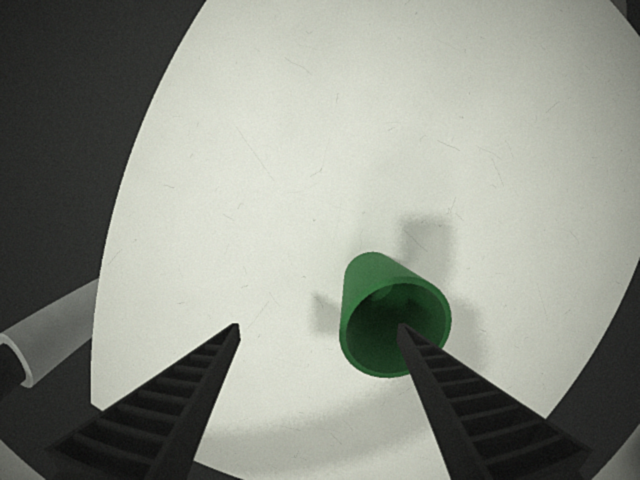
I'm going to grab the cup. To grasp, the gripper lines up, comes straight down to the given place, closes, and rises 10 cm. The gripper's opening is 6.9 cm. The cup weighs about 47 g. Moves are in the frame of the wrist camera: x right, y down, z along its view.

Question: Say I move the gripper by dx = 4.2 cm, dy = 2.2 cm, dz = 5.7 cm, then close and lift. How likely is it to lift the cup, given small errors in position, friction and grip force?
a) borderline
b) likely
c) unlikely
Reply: a

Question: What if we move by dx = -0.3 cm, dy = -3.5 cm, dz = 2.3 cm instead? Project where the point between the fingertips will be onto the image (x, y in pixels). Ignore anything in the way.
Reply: [312, 251]

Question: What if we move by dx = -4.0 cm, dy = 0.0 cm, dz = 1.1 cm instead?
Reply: [234, 325]

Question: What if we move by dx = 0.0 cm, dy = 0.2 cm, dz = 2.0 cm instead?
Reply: [318, 326]

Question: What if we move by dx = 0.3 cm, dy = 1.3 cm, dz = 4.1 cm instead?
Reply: [324, 334]
